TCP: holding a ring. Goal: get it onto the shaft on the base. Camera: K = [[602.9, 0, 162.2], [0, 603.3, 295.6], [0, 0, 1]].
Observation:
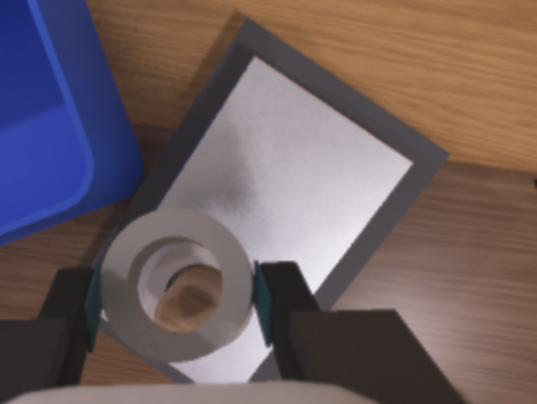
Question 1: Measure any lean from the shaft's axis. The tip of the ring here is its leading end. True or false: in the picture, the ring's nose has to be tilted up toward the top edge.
True
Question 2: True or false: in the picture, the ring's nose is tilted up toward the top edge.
False
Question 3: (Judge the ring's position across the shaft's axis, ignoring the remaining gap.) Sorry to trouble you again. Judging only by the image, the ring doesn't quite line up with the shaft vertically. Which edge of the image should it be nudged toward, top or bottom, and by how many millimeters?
Bottom, 12.8 mm
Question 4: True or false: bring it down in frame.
True
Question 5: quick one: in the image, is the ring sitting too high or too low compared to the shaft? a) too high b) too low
a
